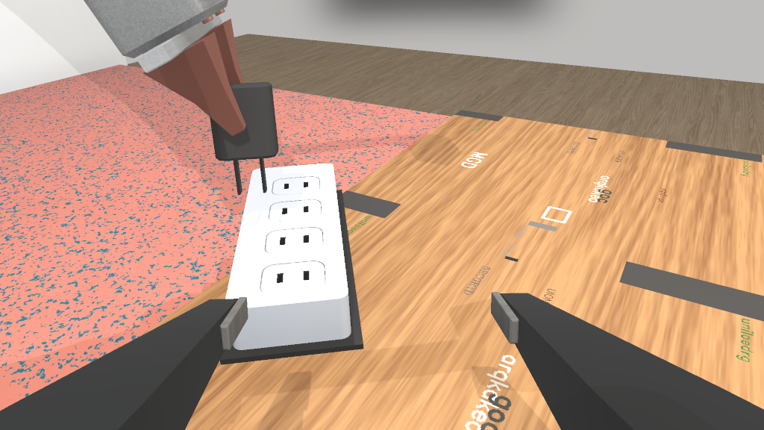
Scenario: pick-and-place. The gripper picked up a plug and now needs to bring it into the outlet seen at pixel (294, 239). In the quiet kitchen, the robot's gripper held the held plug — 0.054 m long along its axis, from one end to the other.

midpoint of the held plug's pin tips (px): [252, 192]
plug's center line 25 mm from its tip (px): [246, 144]
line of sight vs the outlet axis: 59°
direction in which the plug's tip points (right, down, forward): [0.05, 0.95, 0.30]
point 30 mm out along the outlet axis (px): [288, 190]
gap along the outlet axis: 30 mm
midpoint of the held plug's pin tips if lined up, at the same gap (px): [287, 190]
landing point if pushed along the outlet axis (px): [261, 242]
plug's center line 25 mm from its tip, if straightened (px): [245, 147]

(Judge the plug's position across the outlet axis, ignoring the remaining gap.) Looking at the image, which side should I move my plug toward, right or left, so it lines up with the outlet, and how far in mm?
Right, 18 mm

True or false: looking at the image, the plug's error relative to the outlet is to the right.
False

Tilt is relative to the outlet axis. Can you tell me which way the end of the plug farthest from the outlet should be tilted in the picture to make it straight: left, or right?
Left

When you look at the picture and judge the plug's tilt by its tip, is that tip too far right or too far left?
The tip is too far left.

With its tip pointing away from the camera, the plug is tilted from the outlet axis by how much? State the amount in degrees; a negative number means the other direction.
-12
